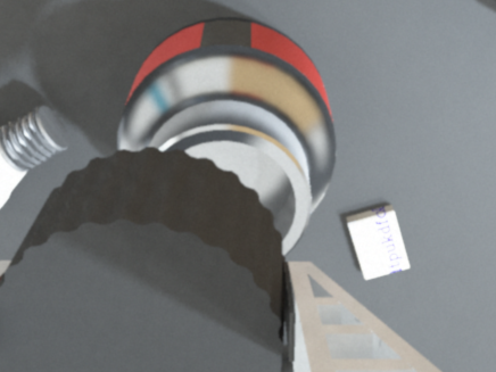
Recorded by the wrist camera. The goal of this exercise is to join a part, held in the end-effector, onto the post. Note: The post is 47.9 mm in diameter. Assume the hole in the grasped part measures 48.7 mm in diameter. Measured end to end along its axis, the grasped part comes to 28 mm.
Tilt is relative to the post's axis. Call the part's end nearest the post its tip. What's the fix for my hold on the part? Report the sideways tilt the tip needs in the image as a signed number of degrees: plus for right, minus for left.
-3°
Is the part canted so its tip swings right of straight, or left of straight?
Right
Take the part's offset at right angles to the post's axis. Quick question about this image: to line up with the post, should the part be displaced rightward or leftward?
It should be displaced rightward.
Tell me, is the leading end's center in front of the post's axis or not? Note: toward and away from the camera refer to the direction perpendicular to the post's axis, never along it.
Yes
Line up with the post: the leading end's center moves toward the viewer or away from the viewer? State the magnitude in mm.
Away, 11.1 mm
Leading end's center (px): (160, 259)
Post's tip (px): (224, 206)
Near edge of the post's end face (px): (234, 130)
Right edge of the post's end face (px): (307, 216)
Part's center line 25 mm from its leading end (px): (139, 335)
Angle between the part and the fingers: 14°
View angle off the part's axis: 35°
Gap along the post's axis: 45.4 mm
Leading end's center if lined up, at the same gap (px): (217, 308)
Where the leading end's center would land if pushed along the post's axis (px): (177, 164)
